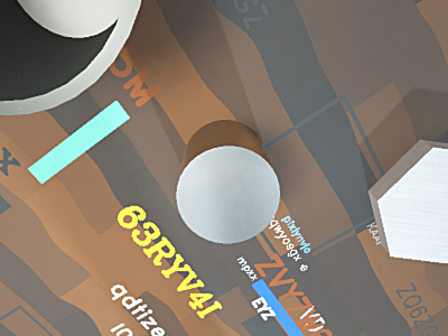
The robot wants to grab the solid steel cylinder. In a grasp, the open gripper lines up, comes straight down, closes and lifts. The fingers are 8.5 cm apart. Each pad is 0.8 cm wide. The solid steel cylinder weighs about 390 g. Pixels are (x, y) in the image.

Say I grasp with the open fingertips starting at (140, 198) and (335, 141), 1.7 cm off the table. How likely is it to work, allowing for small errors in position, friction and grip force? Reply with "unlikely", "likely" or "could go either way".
likely
